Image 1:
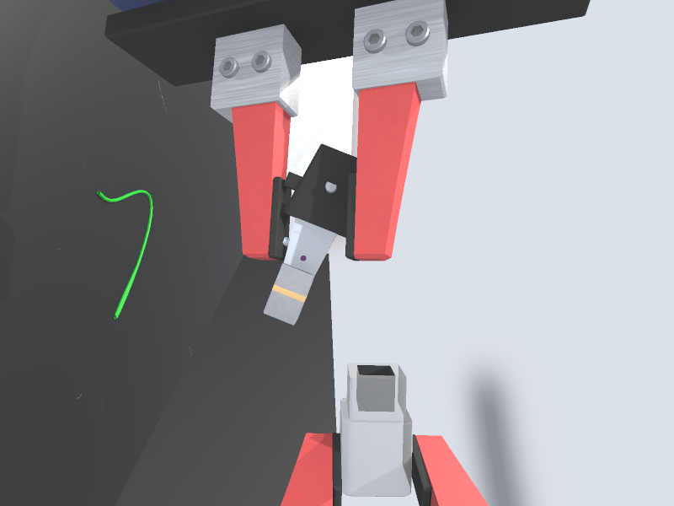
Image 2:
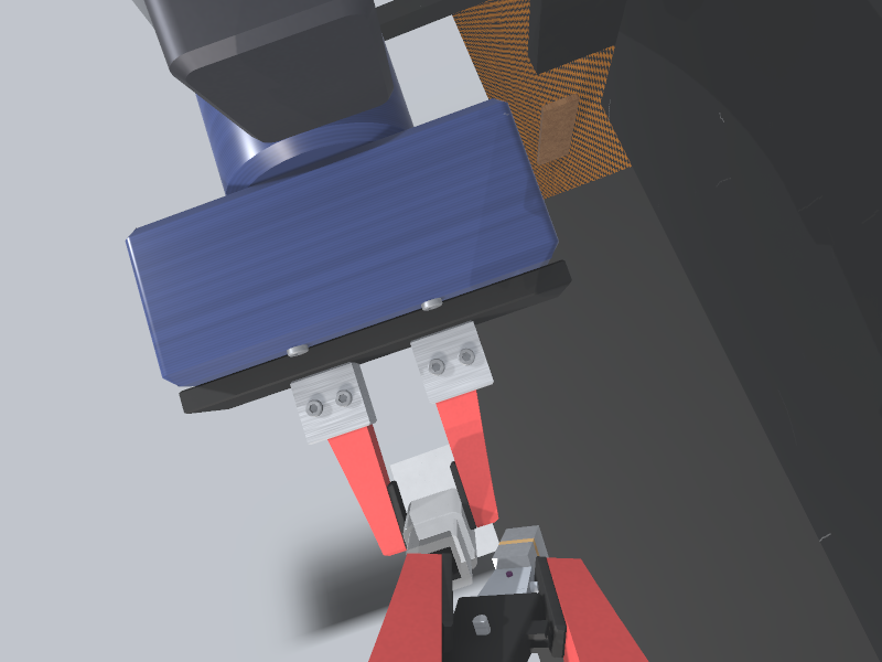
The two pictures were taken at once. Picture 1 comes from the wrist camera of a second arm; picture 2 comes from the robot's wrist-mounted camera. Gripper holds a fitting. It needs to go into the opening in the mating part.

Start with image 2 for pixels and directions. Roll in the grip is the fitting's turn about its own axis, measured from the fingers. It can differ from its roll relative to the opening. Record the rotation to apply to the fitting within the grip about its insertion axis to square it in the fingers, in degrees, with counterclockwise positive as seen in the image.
-21°

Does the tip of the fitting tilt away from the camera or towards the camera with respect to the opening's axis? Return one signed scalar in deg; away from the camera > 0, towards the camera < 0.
-4

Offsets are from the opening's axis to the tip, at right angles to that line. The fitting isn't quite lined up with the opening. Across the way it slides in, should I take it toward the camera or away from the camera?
away

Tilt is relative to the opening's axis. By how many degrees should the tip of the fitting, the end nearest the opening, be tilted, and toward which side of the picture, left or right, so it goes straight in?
20° to the left

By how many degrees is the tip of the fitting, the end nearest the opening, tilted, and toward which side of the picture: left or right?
20° to the right

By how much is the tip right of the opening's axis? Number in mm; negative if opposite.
18.9

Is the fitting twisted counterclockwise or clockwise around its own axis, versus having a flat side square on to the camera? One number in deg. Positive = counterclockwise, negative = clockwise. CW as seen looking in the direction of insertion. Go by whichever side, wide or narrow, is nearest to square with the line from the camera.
35
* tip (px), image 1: (280, 316)
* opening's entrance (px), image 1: (375, 370)
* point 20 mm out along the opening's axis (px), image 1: (377, 280)
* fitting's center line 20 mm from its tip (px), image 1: (316, 227)
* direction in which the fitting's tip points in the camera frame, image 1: [-0.37, 0.93, 0.02]
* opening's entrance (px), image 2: (439, 567)
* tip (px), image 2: (527, 542)
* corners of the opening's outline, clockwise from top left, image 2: (417, 556), (450, 546), (461, 577), (428, 588)
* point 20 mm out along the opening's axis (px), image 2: (437, 623)
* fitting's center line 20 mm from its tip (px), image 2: (502, 607)
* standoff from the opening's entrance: 12.5 mm
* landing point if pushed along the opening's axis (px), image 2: (519, 514)
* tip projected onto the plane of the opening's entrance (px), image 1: (279, 376)

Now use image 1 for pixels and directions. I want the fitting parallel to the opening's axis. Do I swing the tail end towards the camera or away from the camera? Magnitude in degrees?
1° away
